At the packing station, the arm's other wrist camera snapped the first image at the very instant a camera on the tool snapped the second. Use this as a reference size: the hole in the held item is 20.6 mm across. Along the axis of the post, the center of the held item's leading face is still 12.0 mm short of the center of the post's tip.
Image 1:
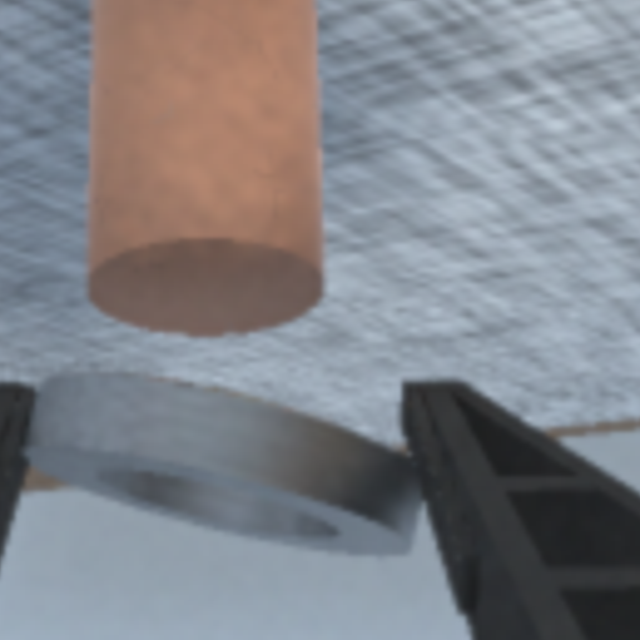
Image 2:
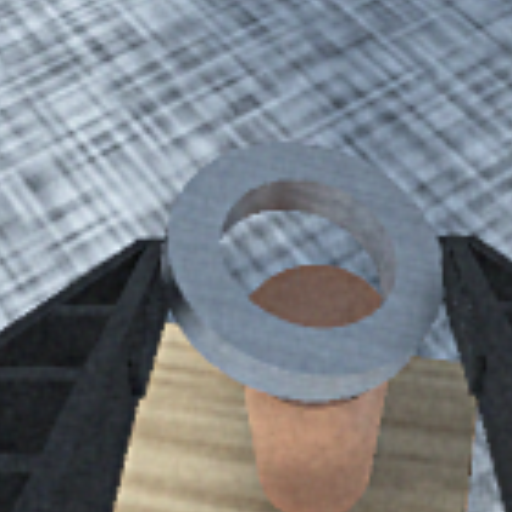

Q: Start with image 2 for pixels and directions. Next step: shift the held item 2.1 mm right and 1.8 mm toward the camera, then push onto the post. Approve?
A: Not yet. Swing the held item's rear end 14.2 deg left and 7.8 deg toward the camera, pivoting on its leading end. Then make that move, and push it straight on.
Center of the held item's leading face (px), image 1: (232, 433)
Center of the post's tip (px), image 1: (205, 291)
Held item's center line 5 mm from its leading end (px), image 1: (218, 492)
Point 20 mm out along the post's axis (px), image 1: (207, 523)
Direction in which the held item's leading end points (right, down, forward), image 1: [0.24, -0.95, 0.21]
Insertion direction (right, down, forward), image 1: [0.00, -0.94, 0.35]
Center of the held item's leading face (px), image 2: (297, 279)
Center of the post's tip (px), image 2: (315, 334)
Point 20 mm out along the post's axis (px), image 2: (316, 261)
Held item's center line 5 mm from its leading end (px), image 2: (307, 255)
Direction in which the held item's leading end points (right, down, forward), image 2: [-0.23, 0.58, 0.78]
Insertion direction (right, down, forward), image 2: [0.02, 0.48, 0.88]
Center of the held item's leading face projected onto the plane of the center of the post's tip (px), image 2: (298, 321)
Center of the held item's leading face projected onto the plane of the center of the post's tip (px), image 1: (231, 299)
